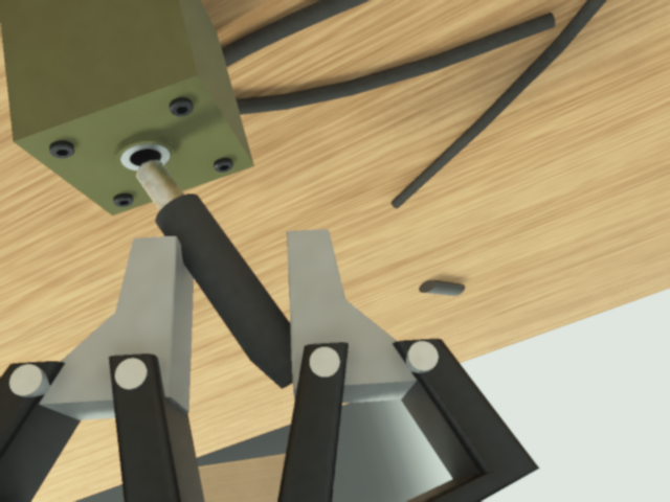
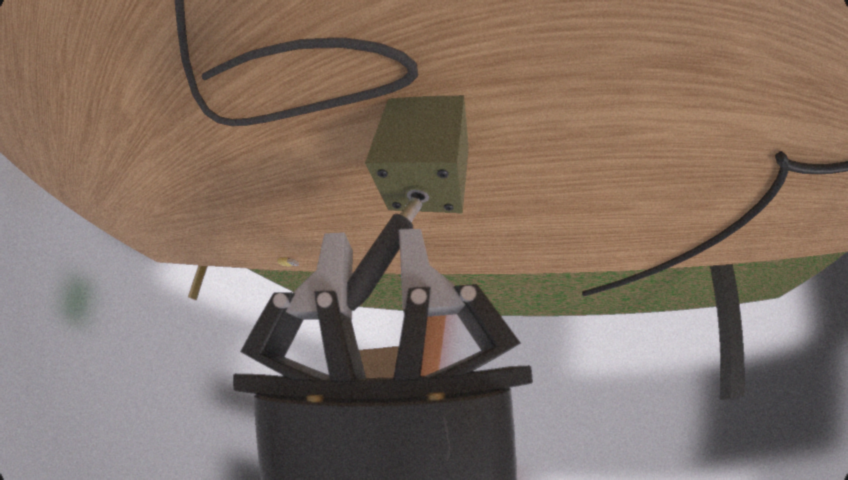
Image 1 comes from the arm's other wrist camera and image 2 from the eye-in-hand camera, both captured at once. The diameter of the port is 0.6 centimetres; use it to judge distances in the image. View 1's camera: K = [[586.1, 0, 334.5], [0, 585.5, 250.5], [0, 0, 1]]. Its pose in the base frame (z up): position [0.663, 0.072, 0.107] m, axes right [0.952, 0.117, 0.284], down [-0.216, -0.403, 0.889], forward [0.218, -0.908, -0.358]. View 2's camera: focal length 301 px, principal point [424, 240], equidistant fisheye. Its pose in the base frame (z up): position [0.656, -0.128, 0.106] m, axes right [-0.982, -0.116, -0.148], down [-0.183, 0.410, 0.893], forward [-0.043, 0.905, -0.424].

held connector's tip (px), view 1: [147, 167]
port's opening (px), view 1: [145, 157]
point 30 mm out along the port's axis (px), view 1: [174, 301]
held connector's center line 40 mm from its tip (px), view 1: [266, 335]
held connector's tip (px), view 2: [417, 201]
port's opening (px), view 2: [417, 196]
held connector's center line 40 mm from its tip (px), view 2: [360, 285]
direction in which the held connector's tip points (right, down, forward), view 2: [0.48, -0.77, 0.42]
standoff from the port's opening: 2 mm
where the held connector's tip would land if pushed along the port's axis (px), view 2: [418, 196]
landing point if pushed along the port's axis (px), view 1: [145, 157]
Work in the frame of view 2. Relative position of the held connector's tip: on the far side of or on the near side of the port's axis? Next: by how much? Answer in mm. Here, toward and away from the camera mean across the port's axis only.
0 mm
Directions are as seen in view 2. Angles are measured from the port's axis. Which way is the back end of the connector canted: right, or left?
It's canted left.
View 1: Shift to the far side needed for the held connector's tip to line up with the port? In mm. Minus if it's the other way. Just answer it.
0
